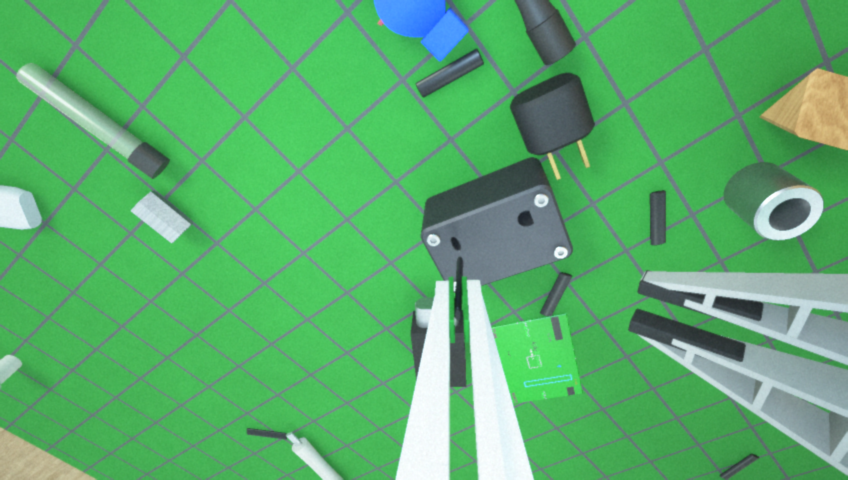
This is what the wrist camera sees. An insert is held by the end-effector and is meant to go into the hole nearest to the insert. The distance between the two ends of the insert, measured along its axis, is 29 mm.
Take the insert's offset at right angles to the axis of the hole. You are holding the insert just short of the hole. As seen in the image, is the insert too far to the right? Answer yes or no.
Yes

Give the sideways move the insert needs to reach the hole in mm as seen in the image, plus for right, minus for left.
-1.8 mm

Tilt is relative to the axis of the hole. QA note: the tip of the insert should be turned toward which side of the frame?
Left

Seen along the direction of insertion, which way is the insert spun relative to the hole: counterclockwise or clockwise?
It's spun clockwise.

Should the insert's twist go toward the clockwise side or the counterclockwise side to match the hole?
counterclockwise

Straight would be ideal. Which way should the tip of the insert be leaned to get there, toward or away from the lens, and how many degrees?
Away from the lens, 8°

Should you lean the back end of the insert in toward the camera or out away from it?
toward

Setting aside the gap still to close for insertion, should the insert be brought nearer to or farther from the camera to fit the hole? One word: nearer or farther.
nearer

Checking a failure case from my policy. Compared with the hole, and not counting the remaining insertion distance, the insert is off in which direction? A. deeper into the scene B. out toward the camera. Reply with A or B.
A
